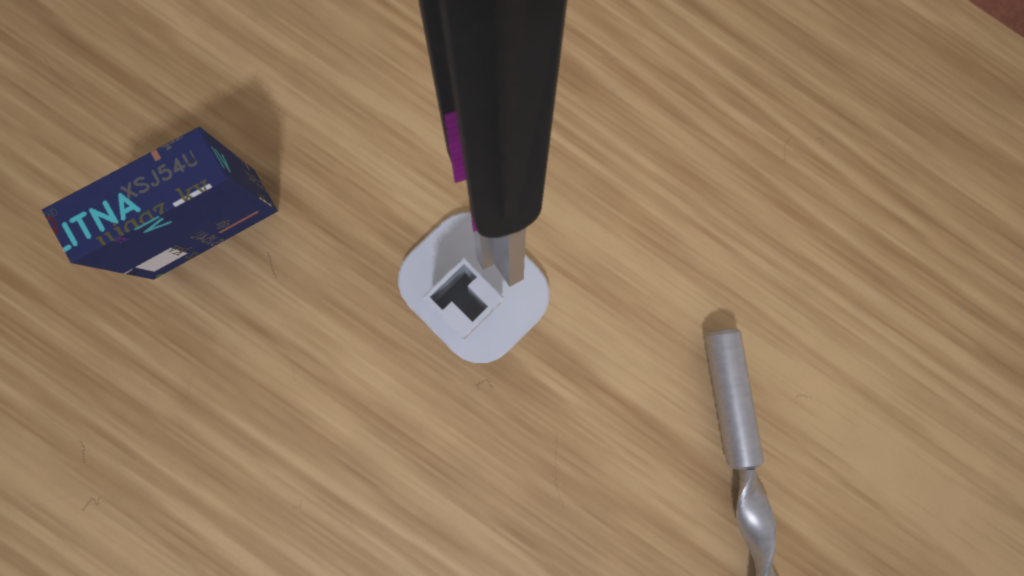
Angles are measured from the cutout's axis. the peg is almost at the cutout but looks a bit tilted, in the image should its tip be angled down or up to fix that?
its tip should be angled up.

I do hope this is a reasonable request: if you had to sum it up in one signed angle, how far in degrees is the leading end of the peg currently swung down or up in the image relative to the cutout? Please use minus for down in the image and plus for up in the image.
-18.8°

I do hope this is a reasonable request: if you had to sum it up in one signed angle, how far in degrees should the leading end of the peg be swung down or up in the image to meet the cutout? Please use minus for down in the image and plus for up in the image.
+18.8°

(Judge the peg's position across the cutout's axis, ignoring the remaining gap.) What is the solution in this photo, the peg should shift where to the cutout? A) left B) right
A

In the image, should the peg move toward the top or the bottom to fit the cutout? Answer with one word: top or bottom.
bottom

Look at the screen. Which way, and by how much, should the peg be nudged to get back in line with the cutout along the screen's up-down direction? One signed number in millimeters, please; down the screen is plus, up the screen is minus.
+8.3 mm

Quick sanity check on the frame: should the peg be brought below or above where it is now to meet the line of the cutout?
Below

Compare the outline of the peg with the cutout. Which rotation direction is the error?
Clockwise

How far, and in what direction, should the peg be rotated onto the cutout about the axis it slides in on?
14.4 degrees counterclockwise

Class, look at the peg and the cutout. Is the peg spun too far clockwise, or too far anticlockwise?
clockwise

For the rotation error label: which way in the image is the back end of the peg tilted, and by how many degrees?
Left, 3.4°
